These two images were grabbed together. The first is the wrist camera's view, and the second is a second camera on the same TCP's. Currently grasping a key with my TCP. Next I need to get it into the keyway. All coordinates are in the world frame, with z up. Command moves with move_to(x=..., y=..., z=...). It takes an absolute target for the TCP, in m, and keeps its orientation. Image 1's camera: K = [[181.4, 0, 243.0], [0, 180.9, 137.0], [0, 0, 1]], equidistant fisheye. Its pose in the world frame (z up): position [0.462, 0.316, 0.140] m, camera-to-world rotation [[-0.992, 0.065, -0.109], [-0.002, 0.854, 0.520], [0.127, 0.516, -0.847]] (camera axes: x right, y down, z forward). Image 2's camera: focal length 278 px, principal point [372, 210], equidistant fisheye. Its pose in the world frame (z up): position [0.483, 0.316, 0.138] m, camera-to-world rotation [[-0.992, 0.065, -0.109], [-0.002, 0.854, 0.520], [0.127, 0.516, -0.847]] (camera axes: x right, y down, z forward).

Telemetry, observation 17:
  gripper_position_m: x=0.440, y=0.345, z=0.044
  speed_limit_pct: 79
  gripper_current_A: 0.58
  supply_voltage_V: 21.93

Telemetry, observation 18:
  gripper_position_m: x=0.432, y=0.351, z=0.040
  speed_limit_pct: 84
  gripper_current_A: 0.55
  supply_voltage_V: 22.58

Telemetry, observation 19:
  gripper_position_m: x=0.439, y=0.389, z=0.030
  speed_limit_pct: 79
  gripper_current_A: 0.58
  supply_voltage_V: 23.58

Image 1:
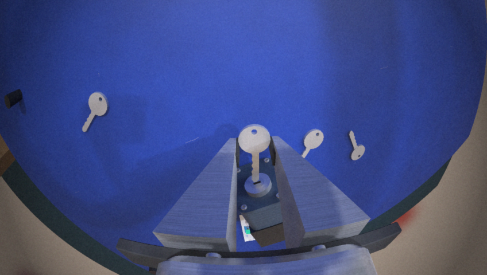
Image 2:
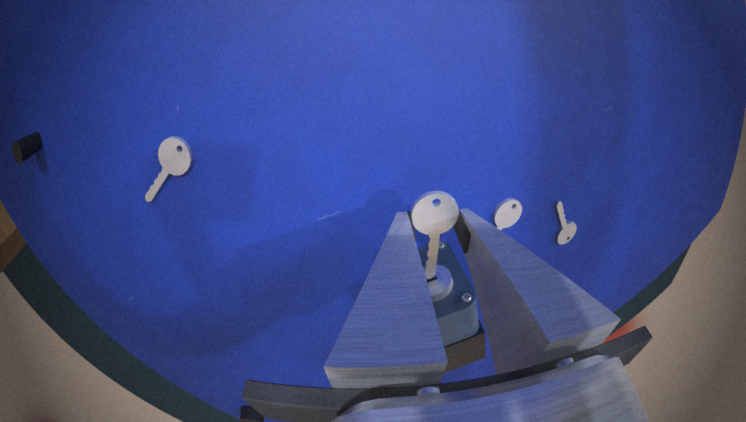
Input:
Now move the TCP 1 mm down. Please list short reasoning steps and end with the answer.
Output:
Now at x=0.439, y=0.389, z=0.030
Move by x=0.000, y=0.000, z=-0.001
x: 0.439 + 0.000 = 0.439
y: 0.389 + 0.000 = 0.389
z: 0.030 - 0.001 = 0.029
Final answer: move_to(x=0.439, y=0.389, z=0.029)
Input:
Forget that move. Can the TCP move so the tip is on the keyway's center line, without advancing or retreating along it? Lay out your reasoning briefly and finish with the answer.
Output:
Now at x=0.439, y=0.389, z=0.030
Move by x=-0.001, y=0.000, z=0.000
x: 0.439 - 0.001 = 0.438
y: 0.389 + 0.000 = 0.389
z: 0.030 + 0.000 = 0.030
Final answer: move_to(x=0.438, y=0.389, z=0.030)
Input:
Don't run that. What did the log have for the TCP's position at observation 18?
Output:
x=0.432, y=0.351, z=0.040
